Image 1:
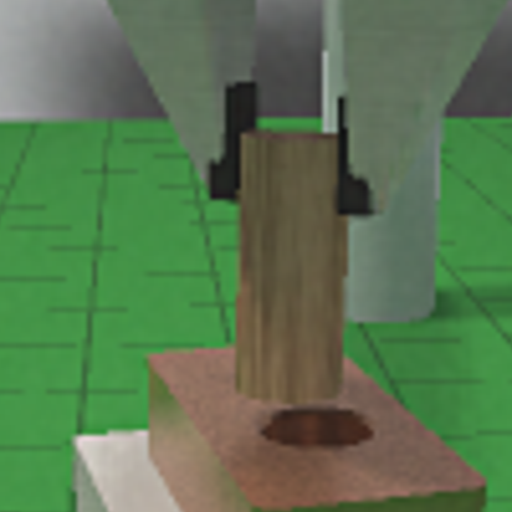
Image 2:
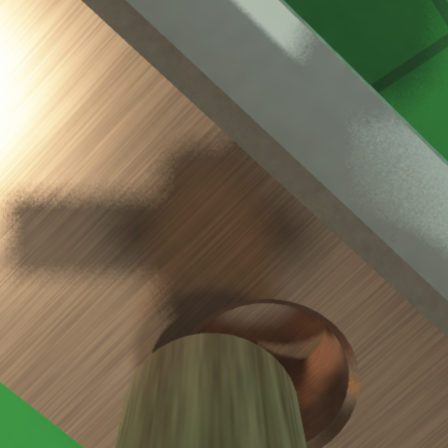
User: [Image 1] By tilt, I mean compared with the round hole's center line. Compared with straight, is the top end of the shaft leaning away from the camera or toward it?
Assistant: Away
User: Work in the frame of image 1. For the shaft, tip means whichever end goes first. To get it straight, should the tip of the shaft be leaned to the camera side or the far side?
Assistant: Lean it 3° to the far side.
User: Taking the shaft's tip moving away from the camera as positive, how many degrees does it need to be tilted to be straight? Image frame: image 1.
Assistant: 3°
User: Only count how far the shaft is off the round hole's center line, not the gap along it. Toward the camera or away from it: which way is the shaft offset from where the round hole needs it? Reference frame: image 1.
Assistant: Away
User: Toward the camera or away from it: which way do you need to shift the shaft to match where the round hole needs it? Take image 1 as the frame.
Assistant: Toward
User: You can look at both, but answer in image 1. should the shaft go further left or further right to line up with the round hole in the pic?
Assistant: further right
